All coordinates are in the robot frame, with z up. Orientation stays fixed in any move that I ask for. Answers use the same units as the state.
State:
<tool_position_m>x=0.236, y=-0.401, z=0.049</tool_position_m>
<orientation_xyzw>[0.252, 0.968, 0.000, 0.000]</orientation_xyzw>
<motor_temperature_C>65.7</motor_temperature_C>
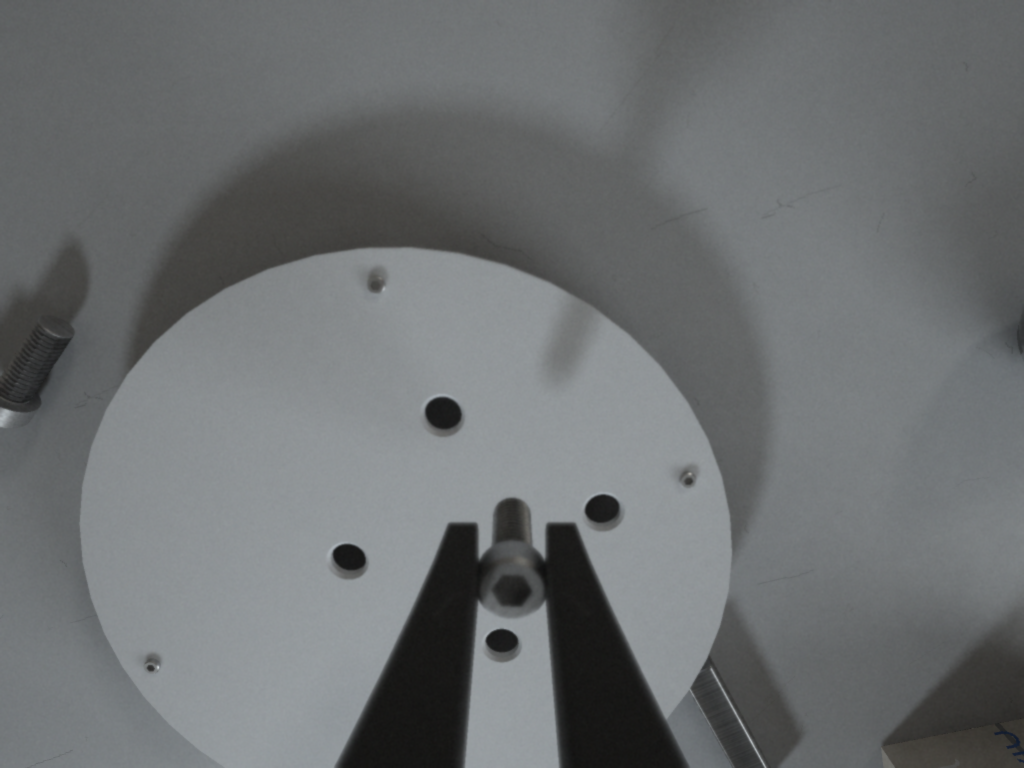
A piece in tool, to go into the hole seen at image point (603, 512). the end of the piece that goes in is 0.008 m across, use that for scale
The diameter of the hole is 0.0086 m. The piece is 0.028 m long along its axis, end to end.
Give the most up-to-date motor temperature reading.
65.7 C

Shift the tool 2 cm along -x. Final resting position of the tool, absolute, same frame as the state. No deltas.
x=0.216, y=-0.401, z=0.049
